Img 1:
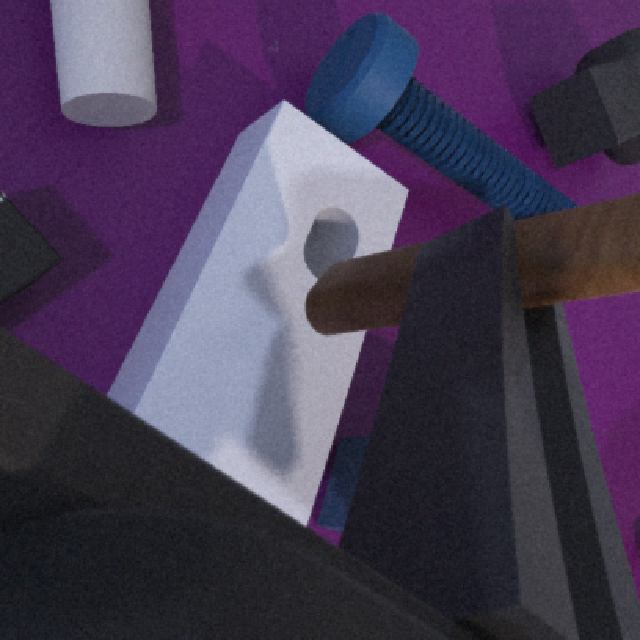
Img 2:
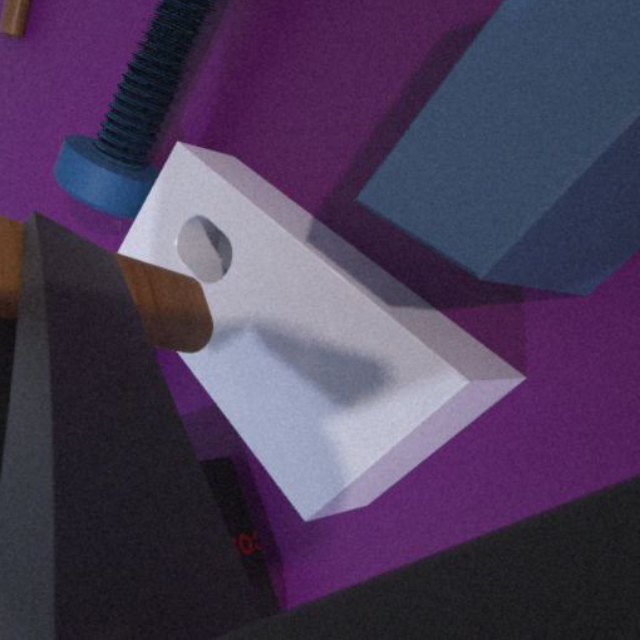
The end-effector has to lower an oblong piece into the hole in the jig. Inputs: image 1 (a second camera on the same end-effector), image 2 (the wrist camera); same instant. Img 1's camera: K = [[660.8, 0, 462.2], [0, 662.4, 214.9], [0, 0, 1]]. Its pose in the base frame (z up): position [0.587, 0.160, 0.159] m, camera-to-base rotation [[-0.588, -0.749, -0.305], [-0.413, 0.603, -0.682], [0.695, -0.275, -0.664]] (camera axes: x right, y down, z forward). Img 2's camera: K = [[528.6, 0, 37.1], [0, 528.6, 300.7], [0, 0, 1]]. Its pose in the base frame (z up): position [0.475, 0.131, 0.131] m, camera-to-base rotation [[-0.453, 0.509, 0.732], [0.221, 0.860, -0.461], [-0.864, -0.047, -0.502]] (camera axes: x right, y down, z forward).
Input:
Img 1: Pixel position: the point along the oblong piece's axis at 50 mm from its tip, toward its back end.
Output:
[540, 259]

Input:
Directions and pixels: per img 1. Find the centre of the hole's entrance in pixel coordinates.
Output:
[332, 243]

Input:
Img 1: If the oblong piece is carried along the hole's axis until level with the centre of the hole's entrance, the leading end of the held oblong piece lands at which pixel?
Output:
[288, 313]

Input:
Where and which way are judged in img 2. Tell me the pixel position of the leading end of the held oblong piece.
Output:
[187, 313]

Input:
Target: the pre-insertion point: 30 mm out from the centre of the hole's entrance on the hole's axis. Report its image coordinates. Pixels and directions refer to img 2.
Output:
[111, 236]

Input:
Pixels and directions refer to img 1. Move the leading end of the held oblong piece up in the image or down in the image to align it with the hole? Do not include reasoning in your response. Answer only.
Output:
up

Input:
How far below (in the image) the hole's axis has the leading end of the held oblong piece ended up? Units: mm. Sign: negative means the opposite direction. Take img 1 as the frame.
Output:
11.7

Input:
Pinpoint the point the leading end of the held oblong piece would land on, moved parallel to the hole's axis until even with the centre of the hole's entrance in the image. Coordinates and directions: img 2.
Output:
[243, 316]

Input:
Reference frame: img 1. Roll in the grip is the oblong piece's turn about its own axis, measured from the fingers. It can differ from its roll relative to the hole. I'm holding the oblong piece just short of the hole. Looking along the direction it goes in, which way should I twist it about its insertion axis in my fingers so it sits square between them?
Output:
Counterclockwise

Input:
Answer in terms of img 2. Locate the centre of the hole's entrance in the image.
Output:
[202, 248]

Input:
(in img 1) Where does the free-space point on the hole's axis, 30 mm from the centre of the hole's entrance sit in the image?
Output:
[409, 209]

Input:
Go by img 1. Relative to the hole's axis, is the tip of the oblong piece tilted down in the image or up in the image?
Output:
up

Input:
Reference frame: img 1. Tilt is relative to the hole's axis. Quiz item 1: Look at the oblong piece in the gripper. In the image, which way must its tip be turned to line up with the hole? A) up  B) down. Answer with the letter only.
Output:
B

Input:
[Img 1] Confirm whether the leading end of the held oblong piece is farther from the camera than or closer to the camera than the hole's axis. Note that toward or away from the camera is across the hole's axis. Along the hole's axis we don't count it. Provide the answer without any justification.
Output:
closer

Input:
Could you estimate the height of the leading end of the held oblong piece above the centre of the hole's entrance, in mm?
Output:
18.8 mm

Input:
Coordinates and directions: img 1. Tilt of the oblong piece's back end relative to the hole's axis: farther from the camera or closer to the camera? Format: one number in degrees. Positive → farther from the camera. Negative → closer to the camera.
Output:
7

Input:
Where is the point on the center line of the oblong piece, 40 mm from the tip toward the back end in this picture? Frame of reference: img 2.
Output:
[44, 277]

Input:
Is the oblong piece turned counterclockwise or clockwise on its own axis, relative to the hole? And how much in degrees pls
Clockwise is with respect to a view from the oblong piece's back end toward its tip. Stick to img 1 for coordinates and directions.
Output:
clockwise, 22 deg

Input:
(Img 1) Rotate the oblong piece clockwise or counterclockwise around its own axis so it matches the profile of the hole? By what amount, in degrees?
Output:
counterclockwise, 22 deg

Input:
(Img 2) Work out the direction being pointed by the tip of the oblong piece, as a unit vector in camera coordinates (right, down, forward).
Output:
[0.80, 0.18, 0.58]

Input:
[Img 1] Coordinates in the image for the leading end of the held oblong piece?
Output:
[334, 297]

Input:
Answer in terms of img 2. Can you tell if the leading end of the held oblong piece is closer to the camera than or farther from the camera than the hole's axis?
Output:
closer

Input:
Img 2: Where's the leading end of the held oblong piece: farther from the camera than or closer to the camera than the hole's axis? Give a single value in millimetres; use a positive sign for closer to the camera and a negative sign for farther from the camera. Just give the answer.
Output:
15.5

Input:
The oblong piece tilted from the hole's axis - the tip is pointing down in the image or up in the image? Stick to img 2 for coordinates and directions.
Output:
down

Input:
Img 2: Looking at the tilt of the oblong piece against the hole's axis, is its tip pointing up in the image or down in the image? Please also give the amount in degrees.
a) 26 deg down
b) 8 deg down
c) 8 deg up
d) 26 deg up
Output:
b

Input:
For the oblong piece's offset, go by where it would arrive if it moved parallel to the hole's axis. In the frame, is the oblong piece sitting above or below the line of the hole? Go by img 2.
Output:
Below

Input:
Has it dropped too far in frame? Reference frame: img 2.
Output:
Yes
